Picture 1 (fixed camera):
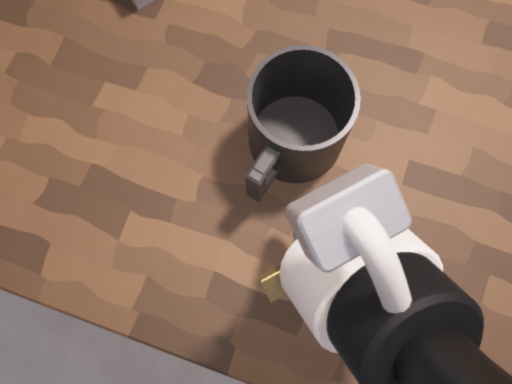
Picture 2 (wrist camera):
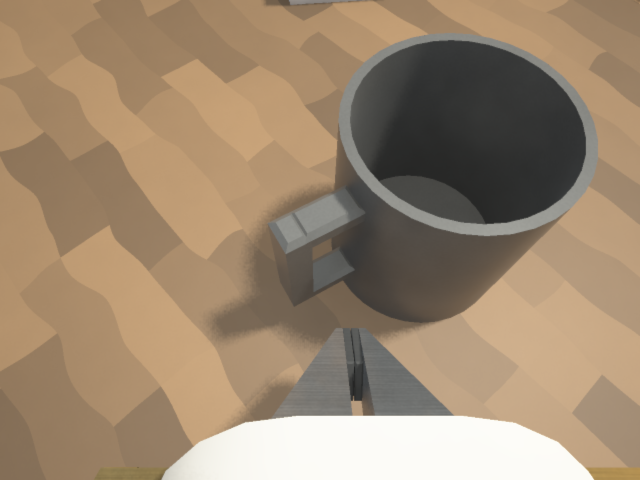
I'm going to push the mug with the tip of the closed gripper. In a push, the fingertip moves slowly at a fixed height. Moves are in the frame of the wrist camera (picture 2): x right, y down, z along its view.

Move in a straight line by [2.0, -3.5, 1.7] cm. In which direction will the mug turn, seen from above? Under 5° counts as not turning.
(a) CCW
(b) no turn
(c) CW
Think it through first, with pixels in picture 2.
The push goes from [349, 345] to [403, 236].
In picture 2, it goes mostly up.
The center of mass is at [417, 210]. Projected to the push's height, it's at [424, 193].
The push's line passes through the center of mass.
Pushing up, through the center of mass, slides it with almost no turn.
Answer: b

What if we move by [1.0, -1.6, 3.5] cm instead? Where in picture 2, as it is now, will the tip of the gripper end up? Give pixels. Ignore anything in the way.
[368, 283]
